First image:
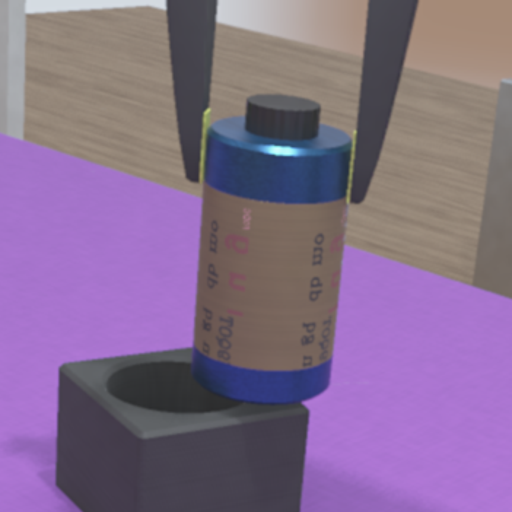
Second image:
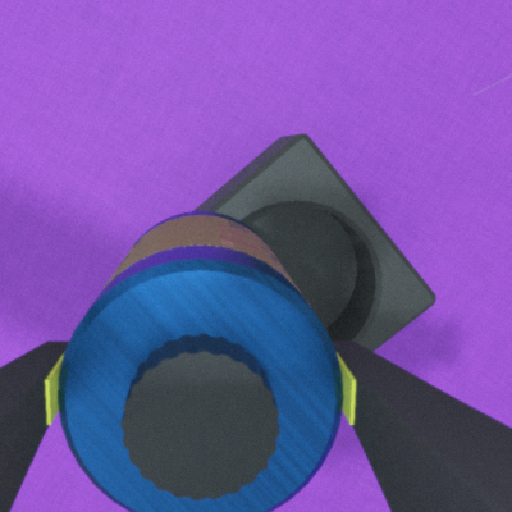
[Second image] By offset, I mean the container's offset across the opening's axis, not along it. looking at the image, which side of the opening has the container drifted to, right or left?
left
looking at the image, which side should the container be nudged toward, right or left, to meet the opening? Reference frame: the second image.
right
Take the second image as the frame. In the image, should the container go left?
No
